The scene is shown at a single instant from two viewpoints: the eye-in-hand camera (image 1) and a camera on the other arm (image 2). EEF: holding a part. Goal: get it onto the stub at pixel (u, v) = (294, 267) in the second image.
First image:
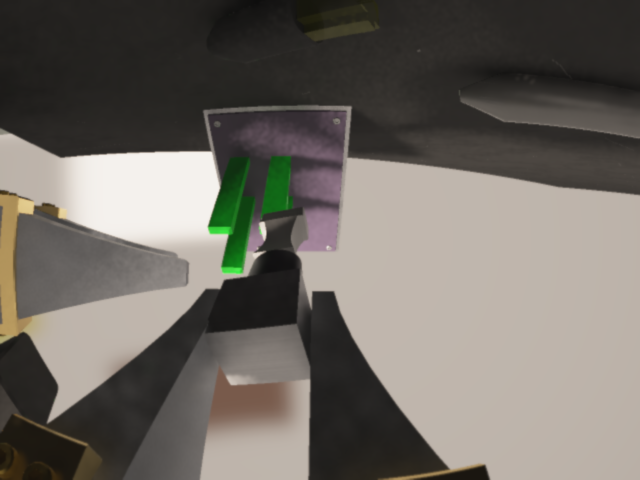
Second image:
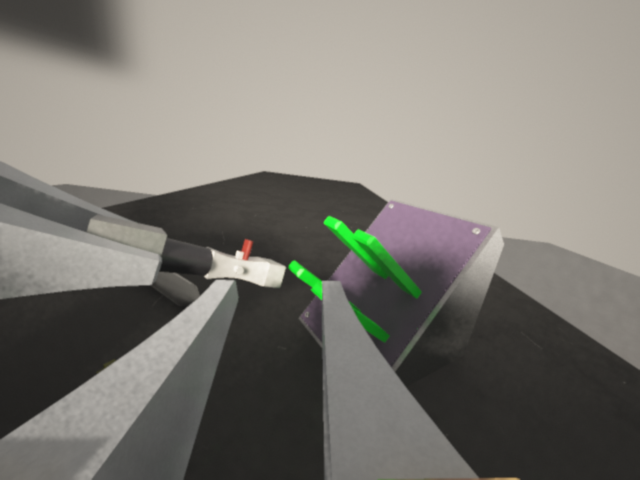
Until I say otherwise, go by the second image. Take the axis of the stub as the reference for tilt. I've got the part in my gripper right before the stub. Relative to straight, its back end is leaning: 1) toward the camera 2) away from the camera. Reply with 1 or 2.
2
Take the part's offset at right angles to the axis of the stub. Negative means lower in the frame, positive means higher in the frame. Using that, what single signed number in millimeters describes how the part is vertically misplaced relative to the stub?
-9 mm
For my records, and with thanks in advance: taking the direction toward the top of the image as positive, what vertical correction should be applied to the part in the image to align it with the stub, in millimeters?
+9 mm
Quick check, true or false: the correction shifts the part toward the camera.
True
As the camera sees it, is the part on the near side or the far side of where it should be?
the far side
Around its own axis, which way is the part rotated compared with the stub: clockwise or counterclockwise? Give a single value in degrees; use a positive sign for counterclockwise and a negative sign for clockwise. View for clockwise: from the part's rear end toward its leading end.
+11
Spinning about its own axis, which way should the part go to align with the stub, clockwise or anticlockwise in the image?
It should go clockwise.
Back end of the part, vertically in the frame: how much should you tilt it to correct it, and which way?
20°, up
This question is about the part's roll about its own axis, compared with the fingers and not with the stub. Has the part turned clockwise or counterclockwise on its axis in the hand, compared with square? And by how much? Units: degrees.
counterclockwise, 11°
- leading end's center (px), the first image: [285, 222]
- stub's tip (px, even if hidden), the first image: [272, 232]
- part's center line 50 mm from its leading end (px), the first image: [272, 288]
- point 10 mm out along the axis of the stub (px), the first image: [270, 248]
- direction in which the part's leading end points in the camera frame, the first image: [-0.01, -0.46, 0.89]
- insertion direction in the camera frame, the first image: [-0.02, -0.74, 0.67]
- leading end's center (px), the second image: [275, 273]
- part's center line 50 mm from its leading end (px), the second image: [174, 256]
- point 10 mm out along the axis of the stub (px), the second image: [281, 258]
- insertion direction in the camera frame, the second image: [0.59, 0.53, 0.60]
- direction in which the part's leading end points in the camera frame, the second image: [0.76, 0.22, 0.61]
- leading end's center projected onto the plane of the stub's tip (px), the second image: [278, 275]
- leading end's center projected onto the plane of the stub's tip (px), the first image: [286, 217]
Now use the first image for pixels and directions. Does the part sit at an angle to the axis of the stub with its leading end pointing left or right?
right
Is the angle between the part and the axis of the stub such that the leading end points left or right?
right
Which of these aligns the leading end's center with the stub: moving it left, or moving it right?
left
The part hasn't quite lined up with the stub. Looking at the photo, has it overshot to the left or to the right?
It has overshot to the right.
